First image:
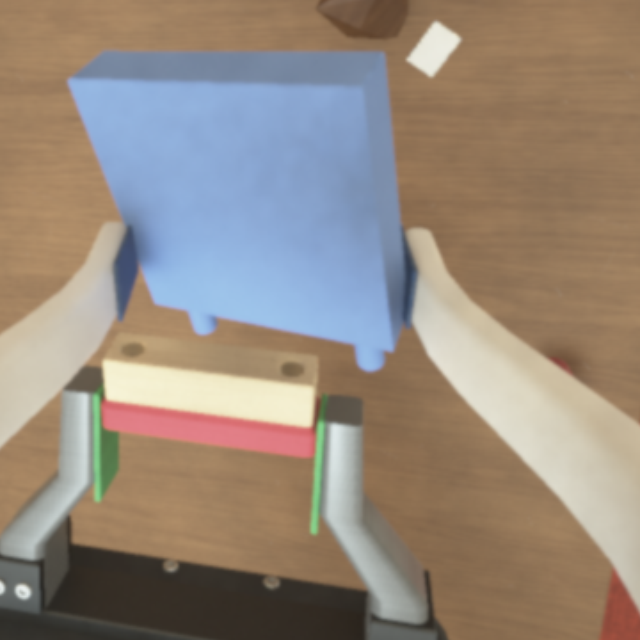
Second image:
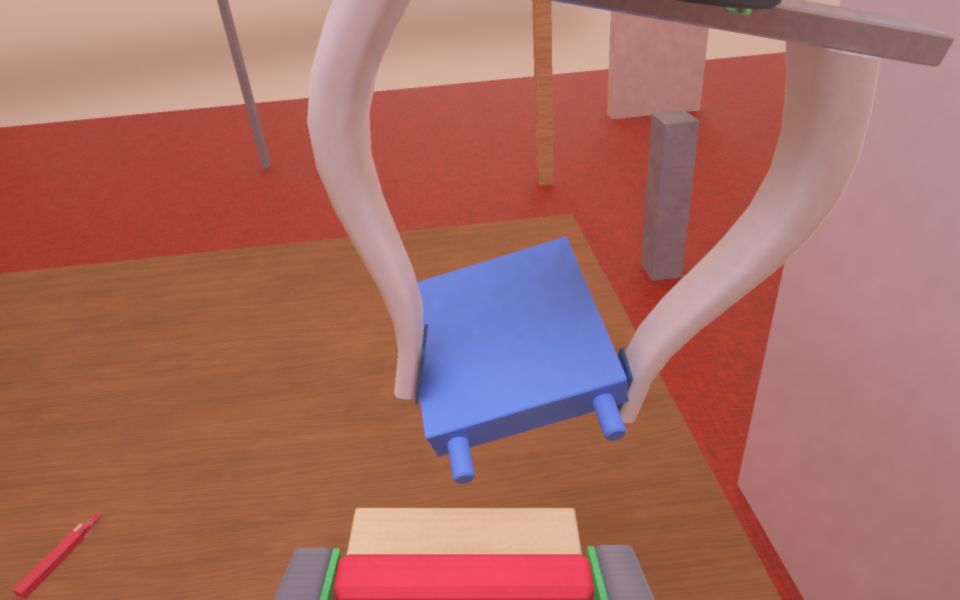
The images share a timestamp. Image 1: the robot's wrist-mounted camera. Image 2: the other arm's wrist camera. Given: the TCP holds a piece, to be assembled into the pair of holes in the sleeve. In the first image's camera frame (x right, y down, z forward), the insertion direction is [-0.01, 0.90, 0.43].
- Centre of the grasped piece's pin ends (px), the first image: (284, 343)
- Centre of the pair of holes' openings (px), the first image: (210, 357)
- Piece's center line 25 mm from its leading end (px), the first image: (264, 266)
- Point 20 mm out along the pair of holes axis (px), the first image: (209, 293)
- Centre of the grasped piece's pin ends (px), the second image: (539, 458)
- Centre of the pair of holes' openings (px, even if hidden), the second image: (465, 522)
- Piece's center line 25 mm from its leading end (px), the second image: (519, 383)
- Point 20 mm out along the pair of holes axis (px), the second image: (466, 463)
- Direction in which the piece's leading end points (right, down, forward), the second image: [0.18, 0.72, -0.67]
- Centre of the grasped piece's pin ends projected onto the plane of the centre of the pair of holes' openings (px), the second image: (544, 501)
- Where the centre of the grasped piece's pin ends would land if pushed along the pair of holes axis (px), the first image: (282, 389)
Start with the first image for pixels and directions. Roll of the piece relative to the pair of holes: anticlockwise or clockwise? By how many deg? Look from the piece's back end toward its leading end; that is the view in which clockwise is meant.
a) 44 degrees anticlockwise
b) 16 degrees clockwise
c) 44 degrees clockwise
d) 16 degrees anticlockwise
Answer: b
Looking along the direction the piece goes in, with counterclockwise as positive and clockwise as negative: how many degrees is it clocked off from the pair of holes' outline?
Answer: -16°
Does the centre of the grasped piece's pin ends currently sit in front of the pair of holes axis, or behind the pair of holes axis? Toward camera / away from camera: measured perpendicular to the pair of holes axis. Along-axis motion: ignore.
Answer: In front
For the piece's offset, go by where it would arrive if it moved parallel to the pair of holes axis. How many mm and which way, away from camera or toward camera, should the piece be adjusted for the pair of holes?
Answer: 12.1 mm away from the camera.
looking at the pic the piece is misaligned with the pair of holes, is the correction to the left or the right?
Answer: to the left
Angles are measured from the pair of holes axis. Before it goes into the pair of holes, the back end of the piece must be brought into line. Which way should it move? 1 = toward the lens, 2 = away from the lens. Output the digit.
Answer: 2
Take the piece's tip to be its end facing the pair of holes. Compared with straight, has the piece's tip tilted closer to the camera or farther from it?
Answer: Farther from the camera.
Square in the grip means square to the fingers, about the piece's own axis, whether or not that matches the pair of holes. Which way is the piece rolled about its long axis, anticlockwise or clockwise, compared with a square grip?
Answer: Clockwise
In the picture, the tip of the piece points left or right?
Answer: right
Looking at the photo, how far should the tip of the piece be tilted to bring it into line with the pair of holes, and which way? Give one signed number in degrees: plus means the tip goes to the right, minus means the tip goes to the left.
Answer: -12°
